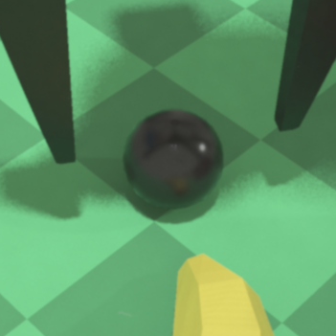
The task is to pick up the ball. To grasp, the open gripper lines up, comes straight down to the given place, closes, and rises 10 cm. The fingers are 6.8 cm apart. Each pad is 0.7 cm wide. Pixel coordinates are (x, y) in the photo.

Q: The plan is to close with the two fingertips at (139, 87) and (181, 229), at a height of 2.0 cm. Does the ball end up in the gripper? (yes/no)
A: yes
